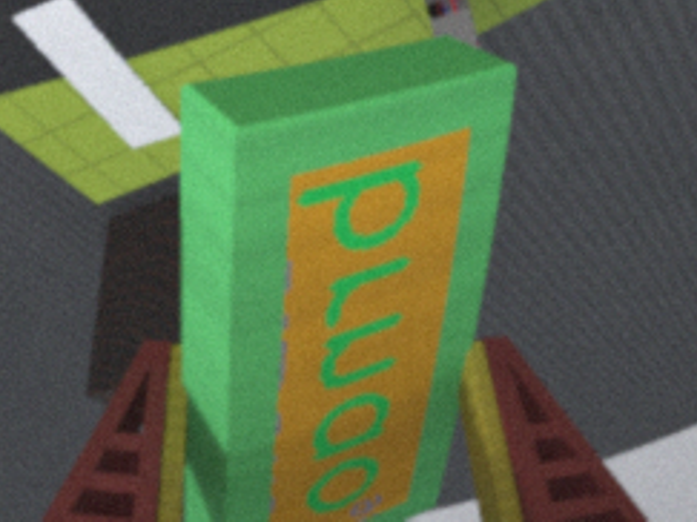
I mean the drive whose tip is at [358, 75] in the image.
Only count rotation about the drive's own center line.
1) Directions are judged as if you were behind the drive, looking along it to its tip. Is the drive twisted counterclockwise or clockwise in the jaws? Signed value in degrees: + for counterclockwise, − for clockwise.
-26.7
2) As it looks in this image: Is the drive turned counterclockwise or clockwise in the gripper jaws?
counterclockwise
